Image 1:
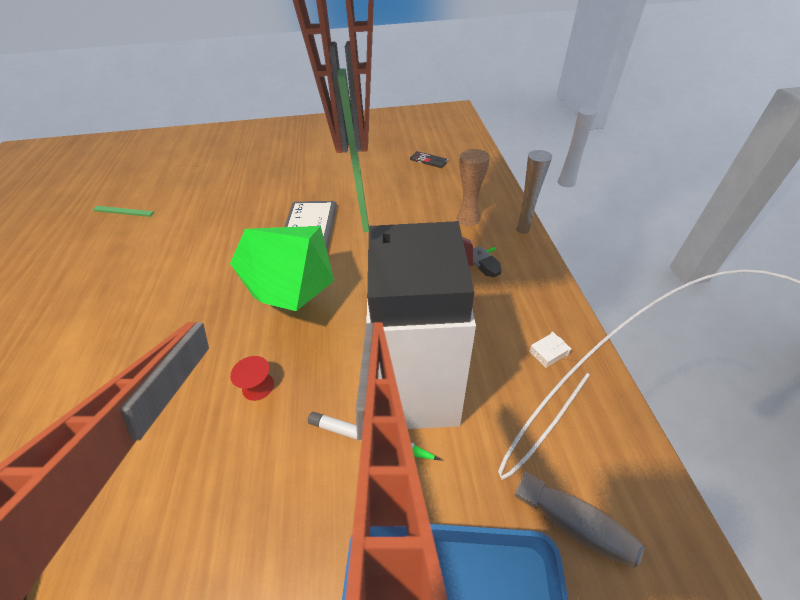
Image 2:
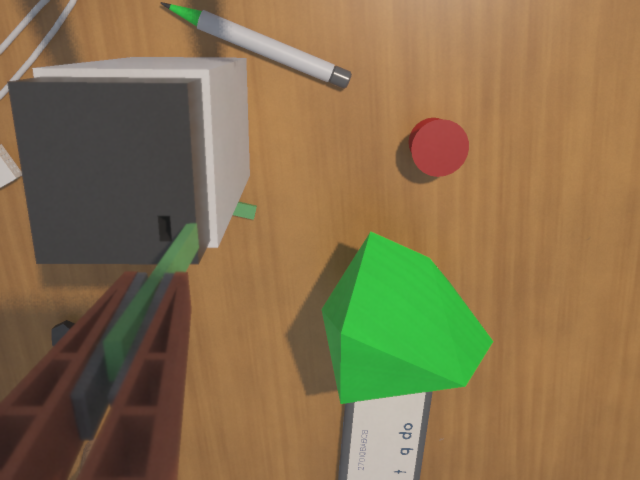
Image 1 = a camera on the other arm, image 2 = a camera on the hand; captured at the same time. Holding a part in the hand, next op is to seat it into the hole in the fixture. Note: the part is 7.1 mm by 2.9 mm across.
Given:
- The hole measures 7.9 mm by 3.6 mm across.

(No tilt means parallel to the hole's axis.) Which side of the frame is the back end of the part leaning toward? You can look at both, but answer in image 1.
Left
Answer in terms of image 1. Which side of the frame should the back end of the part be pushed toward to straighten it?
Right
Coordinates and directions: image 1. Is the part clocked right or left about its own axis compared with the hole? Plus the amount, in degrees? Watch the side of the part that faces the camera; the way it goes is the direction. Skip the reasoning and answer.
right, 2 degrees
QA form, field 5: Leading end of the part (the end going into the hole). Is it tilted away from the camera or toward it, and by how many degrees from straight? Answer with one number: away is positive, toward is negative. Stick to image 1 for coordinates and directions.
3°
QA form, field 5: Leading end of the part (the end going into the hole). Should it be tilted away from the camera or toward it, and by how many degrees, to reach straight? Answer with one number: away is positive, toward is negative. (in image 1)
-3°
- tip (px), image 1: [366, 227]
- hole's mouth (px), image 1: [386, 238]
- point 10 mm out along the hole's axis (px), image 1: [385, 222]
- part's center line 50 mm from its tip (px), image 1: [351, 134]
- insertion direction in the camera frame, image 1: [0.04, 0.67, 0.74]
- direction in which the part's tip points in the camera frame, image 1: [0.06, 0.64, 0.77]
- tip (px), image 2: [192, 235]
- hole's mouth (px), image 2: [164, 228]
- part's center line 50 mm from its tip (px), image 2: [150, 303]
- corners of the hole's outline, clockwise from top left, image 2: [157, 216], [169, 216], [171, 241], [159, 241]
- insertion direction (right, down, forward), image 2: [-0.01, -0.33, 0.94]
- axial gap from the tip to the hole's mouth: 0.0080 m
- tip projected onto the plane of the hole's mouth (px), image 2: [197, 227]
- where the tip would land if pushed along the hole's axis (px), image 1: [367, 239]
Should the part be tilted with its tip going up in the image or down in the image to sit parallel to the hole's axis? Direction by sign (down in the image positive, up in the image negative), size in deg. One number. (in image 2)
-3
